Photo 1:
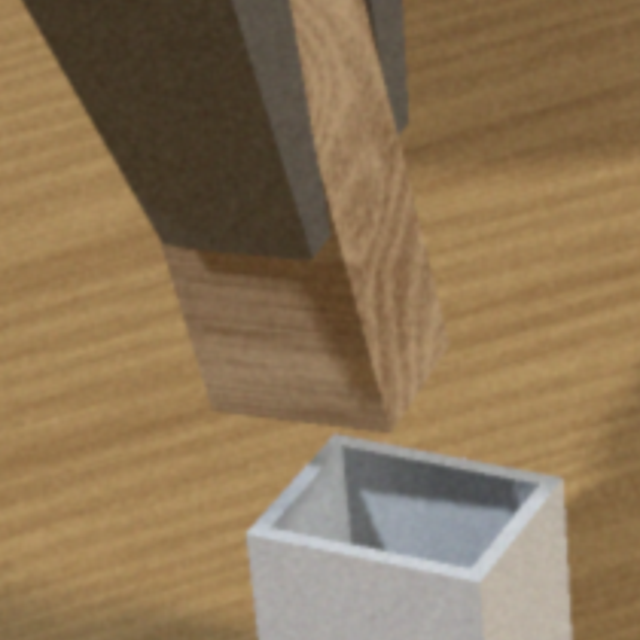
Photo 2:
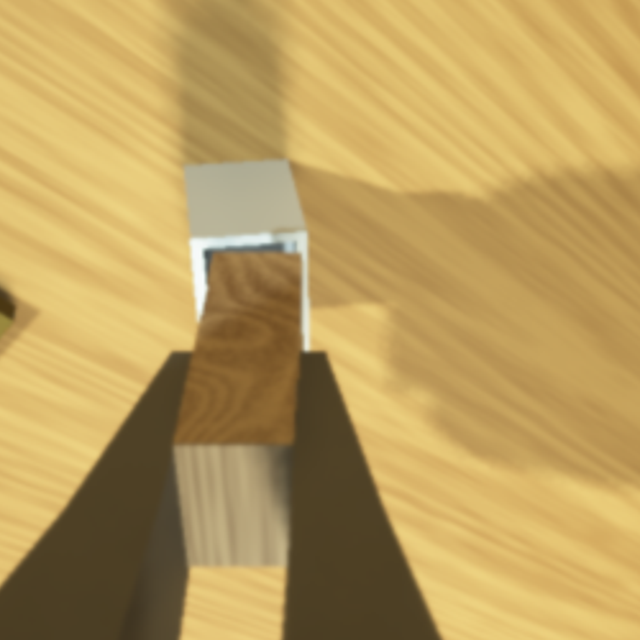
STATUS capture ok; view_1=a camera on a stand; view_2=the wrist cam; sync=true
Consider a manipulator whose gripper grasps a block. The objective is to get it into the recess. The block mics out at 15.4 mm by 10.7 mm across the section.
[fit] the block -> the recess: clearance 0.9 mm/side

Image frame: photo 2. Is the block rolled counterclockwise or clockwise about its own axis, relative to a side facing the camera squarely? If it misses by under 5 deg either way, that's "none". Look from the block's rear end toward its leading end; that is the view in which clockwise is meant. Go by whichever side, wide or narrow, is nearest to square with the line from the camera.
counterclockwise
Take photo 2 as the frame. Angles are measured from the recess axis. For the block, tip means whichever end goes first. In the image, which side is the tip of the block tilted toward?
Right
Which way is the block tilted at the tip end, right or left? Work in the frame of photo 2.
Right
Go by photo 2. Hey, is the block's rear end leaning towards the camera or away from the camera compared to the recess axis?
towards
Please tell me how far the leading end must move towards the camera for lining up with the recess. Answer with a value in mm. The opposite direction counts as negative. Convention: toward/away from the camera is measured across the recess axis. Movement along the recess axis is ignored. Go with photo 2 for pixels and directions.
-5.5
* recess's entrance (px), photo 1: [405, 505]
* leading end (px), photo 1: [331, 378]
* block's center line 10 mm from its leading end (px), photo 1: [301, 272]
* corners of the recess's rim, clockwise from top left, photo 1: [341, 445], [540, 483], [471, 569], [269, 527]
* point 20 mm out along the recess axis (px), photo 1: [385, 276]
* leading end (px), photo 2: [260, 307]
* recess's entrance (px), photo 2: [252, 299]
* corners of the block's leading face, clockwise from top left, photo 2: [213, 251], [302, 252], [304, 359], [221, 359]
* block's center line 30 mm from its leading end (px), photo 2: [243, 461]
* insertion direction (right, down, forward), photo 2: [-0.17, -0.65, 0.74]
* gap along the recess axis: 10.1 mm
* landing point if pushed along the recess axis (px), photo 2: [252, 264]
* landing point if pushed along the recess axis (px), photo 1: [341, 491]
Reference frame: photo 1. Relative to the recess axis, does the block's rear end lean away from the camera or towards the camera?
towards
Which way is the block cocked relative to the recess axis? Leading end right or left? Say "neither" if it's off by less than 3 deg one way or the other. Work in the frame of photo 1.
right
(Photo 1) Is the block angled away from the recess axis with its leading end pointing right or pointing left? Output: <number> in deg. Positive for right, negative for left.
+8.3
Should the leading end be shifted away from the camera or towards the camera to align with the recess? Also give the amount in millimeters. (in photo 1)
towards, 2.9 mm
